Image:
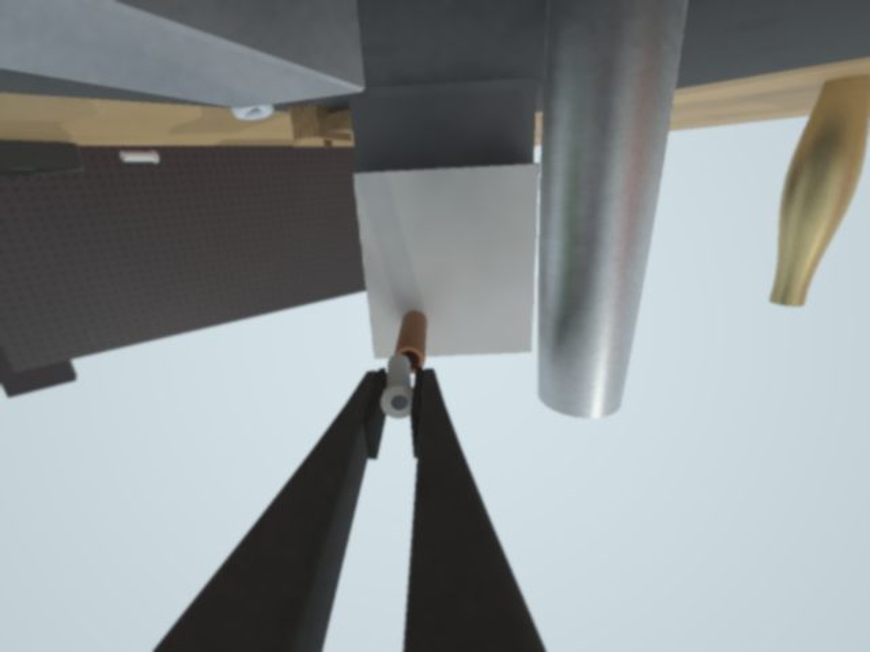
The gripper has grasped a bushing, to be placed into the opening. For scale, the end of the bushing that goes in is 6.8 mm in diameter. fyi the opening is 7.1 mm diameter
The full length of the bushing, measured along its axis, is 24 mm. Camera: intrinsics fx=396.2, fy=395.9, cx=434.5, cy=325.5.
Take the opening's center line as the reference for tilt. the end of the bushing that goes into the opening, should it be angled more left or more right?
right
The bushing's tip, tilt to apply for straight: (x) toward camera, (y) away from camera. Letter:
x
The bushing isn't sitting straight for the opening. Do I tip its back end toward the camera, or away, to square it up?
Away
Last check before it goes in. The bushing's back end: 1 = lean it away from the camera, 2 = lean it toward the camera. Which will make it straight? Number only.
1
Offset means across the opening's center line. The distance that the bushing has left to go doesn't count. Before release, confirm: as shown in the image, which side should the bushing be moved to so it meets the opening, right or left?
Right
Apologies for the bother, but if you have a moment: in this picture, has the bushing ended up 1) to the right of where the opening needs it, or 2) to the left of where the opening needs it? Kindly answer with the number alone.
2
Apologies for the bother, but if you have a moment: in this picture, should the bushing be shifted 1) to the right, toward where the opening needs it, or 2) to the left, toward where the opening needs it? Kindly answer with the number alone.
1
